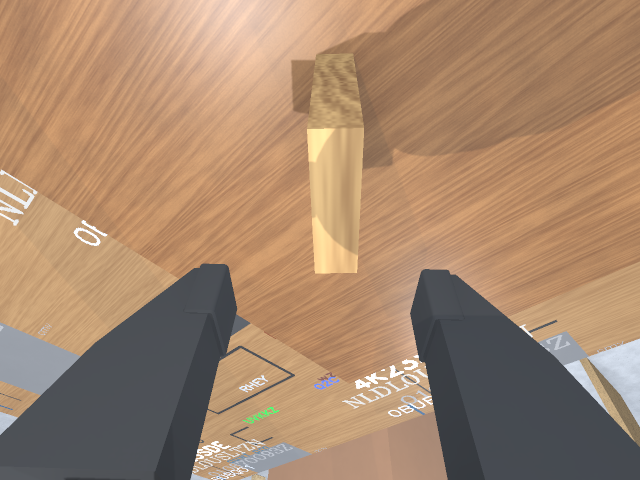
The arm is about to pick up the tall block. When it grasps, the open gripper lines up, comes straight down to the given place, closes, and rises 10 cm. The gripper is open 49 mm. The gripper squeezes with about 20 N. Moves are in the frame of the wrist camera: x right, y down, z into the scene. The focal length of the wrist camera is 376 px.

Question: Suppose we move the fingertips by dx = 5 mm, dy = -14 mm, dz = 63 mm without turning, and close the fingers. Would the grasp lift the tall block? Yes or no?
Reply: Yes
